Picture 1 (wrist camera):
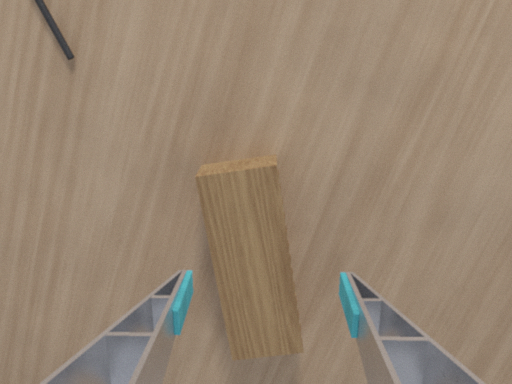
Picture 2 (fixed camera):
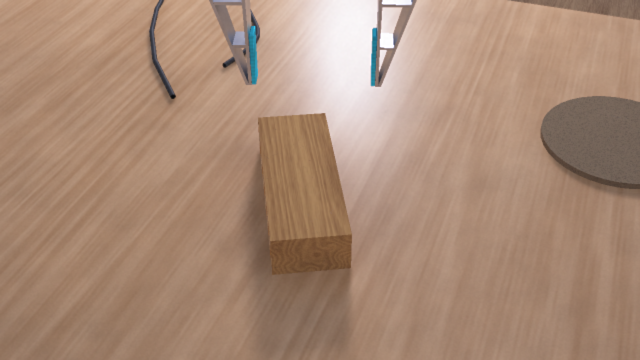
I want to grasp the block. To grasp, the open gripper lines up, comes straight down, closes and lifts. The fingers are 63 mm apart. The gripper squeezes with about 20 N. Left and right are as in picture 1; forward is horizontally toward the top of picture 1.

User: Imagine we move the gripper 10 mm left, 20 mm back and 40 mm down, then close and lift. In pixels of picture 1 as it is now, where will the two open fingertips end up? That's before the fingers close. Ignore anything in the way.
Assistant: (188, 276) and (306, 278)

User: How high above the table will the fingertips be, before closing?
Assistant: 32 mm

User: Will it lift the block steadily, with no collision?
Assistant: No
